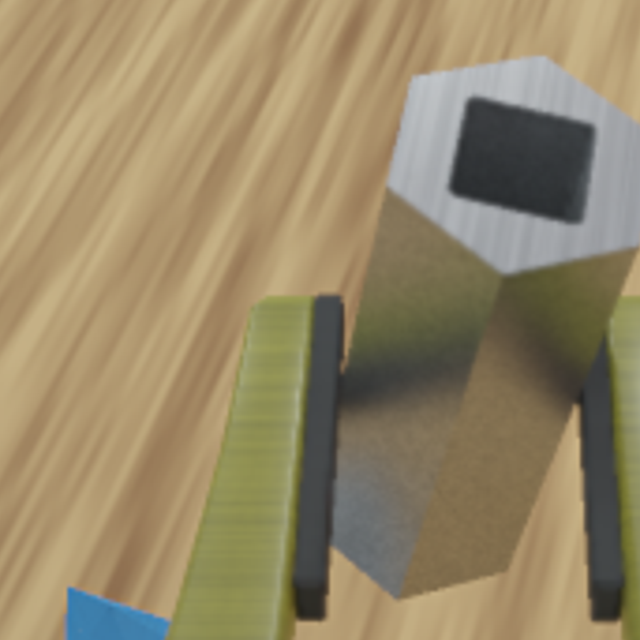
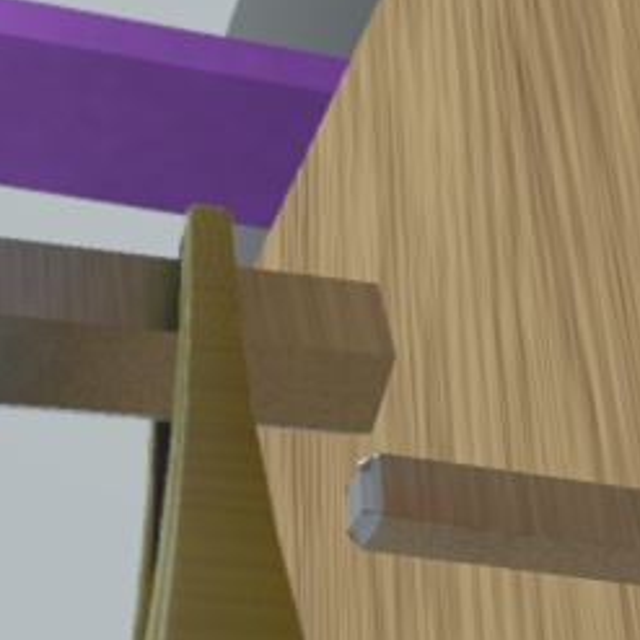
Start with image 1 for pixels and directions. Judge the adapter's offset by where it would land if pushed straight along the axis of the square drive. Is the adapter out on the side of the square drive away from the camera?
Yes
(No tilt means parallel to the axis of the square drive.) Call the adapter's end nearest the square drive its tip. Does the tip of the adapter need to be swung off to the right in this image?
Yes.
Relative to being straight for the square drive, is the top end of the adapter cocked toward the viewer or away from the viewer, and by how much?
Toward the viewer, 9°
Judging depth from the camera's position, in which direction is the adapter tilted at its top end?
Toward the camera's position
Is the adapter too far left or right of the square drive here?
right
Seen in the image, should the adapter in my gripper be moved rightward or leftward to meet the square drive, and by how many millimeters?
Leftward, 16.0 mm
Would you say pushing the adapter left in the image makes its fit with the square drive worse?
No
